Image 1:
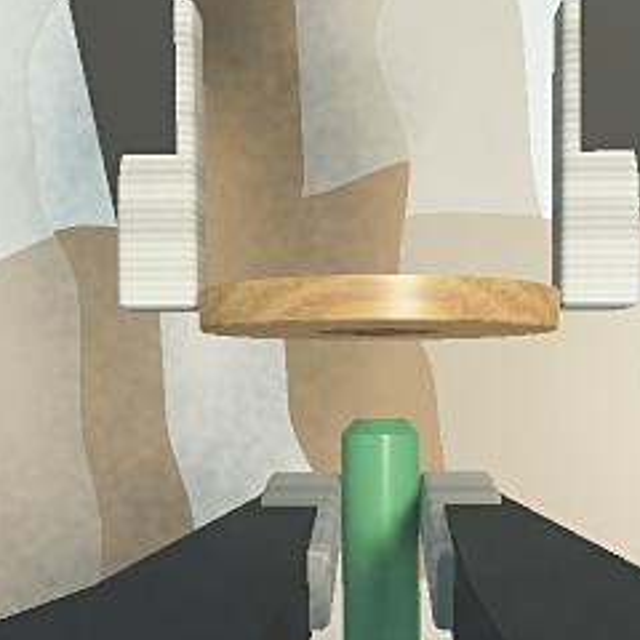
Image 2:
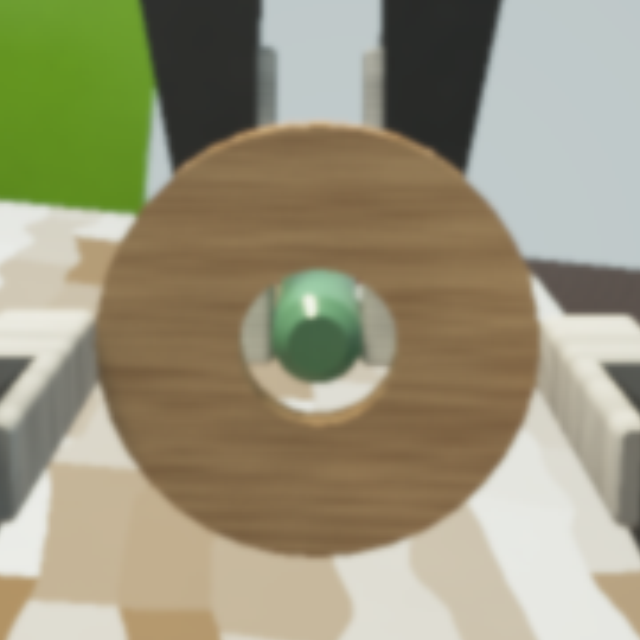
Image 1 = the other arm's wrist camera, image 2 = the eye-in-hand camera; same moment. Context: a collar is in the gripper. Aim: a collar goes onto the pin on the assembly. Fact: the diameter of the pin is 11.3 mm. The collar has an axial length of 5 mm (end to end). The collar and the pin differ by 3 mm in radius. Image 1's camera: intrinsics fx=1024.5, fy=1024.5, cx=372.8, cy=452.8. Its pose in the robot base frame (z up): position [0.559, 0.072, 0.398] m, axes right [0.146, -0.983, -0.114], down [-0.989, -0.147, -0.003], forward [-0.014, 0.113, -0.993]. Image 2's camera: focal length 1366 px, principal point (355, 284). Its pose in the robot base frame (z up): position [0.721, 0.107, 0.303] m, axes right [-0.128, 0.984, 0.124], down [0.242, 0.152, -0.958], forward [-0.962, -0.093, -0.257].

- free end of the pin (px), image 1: (380, 419)
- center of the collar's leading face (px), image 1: (378, 332)
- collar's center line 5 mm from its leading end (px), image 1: (378, 295)
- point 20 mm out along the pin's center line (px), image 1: (379, 277)
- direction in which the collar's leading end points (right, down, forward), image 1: [0.01, 1.00, 0.06]
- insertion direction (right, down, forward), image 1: [0.01, 1.00, 0.06]
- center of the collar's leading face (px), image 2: (318, 337)
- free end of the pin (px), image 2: (317, 344)
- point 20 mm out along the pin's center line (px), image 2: (316, 388)
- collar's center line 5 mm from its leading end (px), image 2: (318, 347)
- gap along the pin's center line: 12 mm
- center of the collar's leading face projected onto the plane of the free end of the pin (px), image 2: (319, 314)
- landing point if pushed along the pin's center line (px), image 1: (379, 419)
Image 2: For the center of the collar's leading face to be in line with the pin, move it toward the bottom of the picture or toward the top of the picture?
down
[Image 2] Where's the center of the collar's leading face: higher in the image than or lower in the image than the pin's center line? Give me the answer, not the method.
higher
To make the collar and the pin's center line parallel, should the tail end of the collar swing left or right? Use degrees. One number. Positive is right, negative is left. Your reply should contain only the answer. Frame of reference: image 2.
0
